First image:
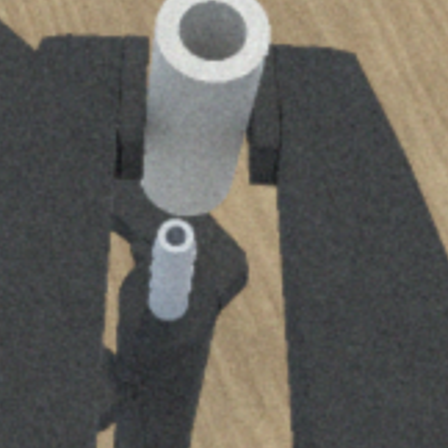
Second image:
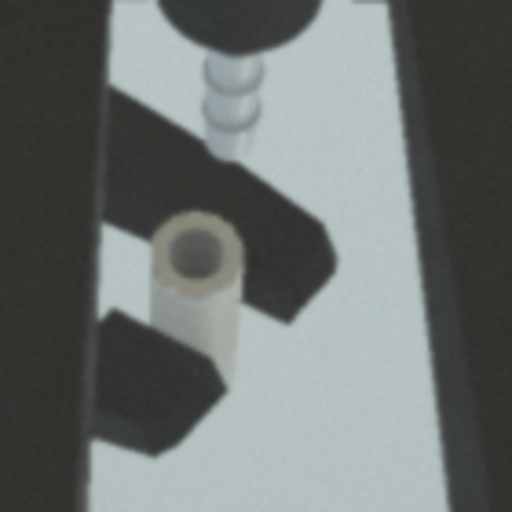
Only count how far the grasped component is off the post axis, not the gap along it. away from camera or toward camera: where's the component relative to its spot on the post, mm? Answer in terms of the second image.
away from camera, 2 mm
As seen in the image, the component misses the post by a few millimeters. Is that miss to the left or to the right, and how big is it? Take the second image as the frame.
To the left, 2 mm
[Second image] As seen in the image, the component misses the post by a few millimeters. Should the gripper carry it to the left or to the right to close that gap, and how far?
To the right, 2 mm
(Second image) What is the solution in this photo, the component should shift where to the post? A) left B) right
B
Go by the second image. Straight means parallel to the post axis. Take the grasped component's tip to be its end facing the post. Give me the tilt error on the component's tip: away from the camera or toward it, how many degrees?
Toward the camera, 2°
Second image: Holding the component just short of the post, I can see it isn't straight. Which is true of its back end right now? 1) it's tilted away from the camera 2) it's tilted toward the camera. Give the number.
1
